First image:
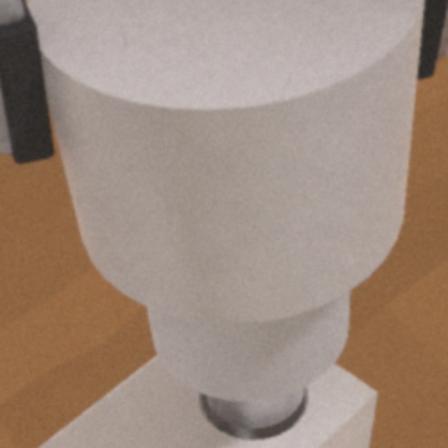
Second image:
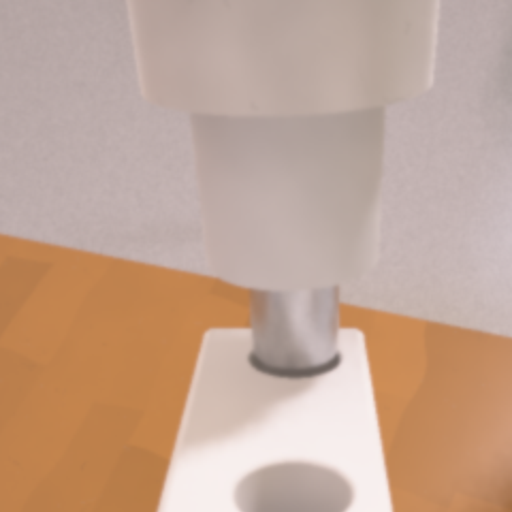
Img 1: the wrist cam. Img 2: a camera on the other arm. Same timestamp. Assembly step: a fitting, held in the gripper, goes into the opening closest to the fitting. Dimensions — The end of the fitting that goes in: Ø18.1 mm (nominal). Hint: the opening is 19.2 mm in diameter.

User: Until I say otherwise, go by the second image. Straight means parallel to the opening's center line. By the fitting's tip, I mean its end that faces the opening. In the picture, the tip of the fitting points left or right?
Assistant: right

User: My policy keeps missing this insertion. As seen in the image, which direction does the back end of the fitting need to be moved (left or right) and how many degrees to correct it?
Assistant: Right, 2 degrees

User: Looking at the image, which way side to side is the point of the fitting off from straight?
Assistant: Right

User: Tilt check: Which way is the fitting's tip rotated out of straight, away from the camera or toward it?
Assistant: The tip is rotated 3° away from the camera.

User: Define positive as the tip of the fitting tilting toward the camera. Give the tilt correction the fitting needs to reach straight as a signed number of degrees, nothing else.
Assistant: 3

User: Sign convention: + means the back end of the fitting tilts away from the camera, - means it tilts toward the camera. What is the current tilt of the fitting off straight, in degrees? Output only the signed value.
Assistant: -3
